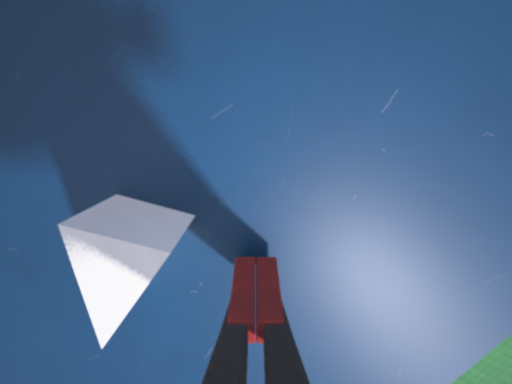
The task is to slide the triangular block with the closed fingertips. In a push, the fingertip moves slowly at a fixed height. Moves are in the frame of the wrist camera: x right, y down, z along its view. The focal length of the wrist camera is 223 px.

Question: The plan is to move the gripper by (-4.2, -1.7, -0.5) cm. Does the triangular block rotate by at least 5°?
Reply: Yes
